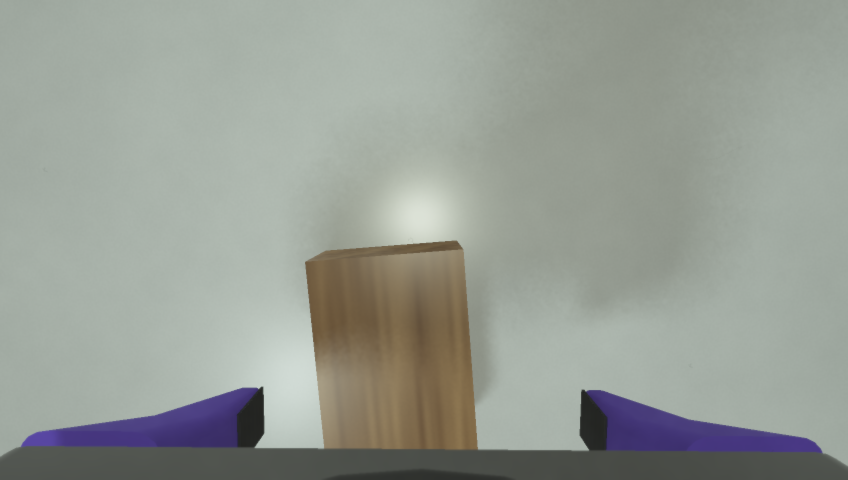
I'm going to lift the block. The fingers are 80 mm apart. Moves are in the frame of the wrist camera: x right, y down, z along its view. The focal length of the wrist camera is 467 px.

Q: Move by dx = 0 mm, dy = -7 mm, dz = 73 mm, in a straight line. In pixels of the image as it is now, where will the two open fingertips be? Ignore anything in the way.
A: [325, 329] and [520, 330]

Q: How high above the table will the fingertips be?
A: -28 mm

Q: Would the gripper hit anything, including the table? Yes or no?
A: Yes

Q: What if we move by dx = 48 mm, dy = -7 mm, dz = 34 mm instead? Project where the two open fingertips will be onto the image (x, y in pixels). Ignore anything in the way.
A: [445, 351] and [691, 353]
